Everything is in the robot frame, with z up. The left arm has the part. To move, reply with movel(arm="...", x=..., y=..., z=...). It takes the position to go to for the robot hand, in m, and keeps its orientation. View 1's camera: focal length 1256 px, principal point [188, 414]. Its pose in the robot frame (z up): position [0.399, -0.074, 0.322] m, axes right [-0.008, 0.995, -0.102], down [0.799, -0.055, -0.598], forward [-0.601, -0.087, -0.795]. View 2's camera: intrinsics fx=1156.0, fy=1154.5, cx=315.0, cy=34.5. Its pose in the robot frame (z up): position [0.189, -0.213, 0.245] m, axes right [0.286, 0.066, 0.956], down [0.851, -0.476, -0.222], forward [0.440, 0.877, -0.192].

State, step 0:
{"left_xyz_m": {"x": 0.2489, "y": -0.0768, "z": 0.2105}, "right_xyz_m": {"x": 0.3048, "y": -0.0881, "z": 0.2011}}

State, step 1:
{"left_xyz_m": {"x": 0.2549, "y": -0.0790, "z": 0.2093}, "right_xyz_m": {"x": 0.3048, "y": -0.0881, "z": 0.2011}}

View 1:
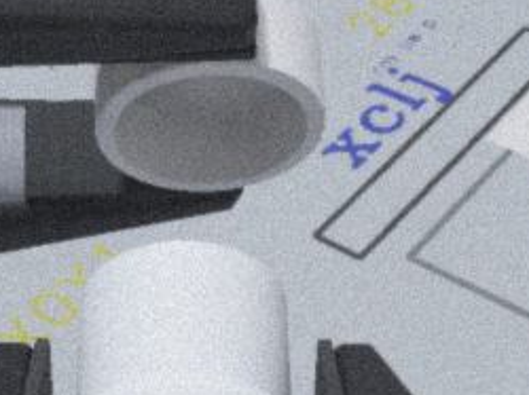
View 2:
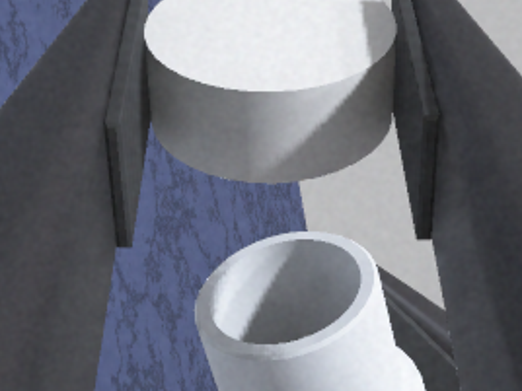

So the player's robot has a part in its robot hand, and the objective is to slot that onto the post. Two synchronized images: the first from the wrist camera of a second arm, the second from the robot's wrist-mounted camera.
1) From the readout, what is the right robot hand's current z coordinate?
0.2011
